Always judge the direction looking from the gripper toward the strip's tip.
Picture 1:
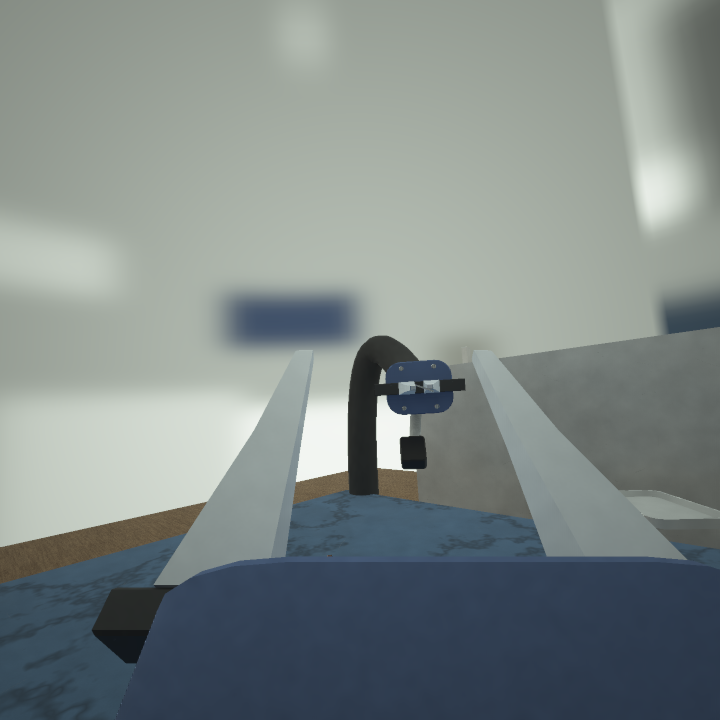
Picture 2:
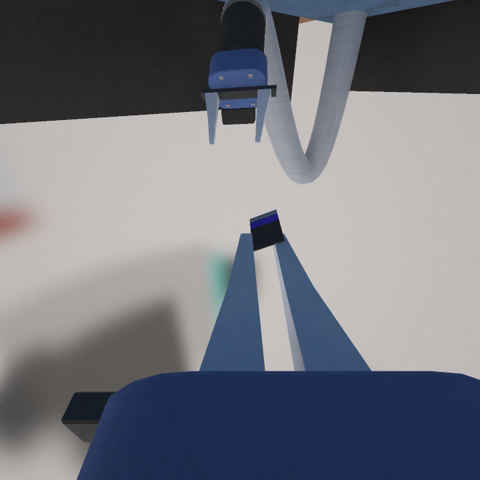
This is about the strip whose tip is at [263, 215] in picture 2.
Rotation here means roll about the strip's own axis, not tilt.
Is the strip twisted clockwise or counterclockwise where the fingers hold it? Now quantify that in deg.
counterclockwise, 23.2°

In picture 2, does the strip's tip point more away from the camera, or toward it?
away
